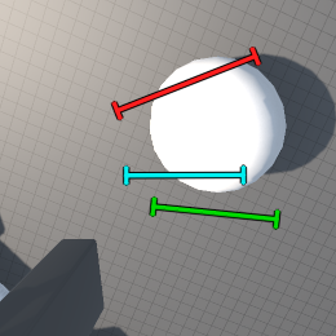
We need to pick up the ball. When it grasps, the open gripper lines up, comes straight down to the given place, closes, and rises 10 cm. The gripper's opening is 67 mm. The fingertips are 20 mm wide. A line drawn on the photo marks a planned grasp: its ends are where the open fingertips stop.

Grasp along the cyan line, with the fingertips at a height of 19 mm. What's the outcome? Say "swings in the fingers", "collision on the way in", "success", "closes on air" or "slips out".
collision on the way in
